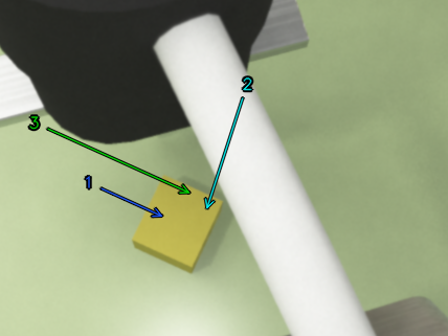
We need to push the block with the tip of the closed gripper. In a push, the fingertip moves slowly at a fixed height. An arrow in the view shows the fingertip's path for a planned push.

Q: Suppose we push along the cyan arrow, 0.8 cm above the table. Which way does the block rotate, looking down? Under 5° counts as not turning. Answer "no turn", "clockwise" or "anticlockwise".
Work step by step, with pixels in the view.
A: The push goes from [242, 97] to [207, 207].
In the view, it goes mostly down.
The center of mass is at [177, 225].
The push's line passes right of the center of mass.
Pushing down, right of the center of mass, turns it clockwise.
Answer: clockwise
